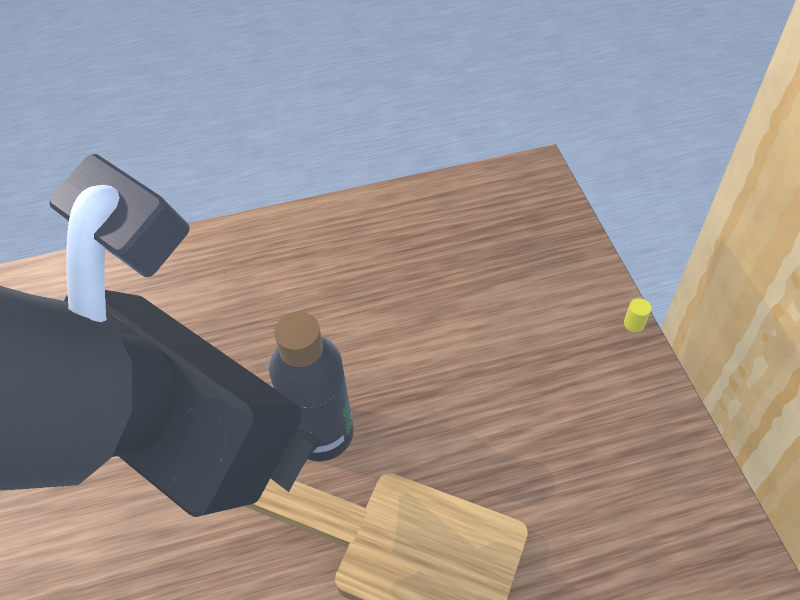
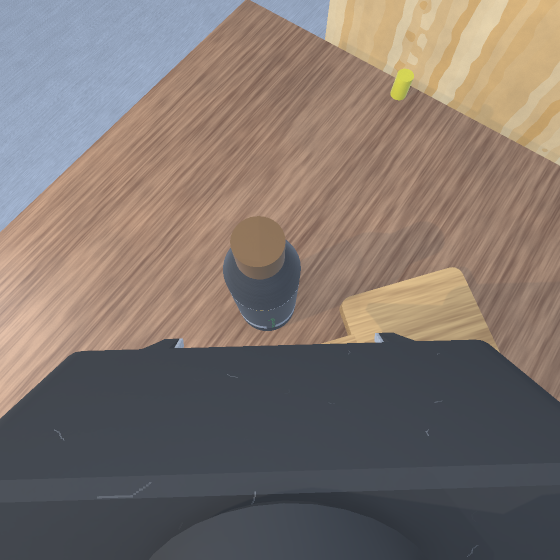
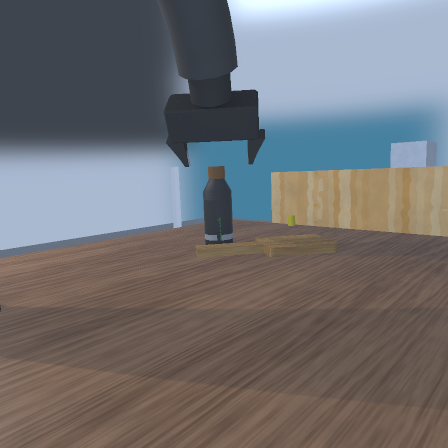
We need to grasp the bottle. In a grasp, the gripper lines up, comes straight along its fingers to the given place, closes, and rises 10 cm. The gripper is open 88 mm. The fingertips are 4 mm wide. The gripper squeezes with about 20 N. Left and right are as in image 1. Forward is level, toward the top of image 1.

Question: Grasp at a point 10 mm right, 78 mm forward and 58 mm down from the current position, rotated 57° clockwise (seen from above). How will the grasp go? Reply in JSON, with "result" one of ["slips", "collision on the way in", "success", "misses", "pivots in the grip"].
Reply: {"result": "collision on the way in"}
